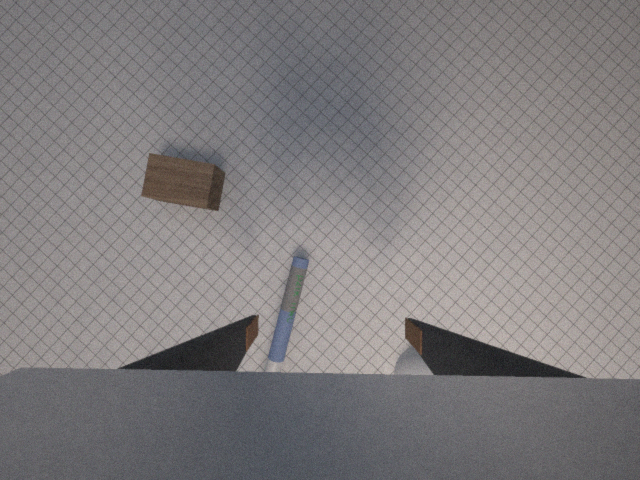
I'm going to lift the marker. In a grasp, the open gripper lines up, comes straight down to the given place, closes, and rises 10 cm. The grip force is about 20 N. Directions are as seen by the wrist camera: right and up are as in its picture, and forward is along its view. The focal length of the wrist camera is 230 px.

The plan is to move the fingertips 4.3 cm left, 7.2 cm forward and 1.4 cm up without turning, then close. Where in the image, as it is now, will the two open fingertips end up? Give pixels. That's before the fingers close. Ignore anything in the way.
(233, 283) and (333, 285)

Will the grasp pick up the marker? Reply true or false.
true
